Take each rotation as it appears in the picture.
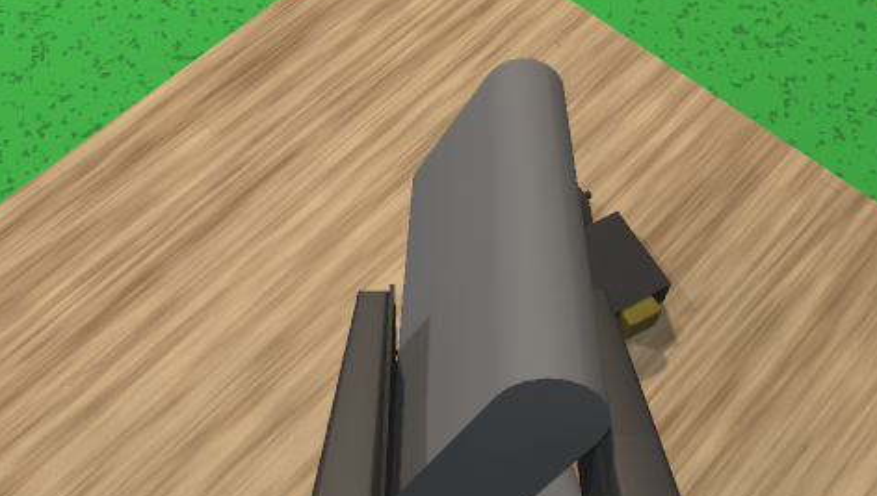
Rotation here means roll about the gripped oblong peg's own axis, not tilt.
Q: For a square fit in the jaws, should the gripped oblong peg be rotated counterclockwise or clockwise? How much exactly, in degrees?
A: counterclockwise, 31°

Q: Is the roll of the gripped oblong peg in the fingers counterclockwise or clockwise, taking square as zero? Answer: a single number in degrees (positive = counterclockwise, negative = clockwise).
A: -31
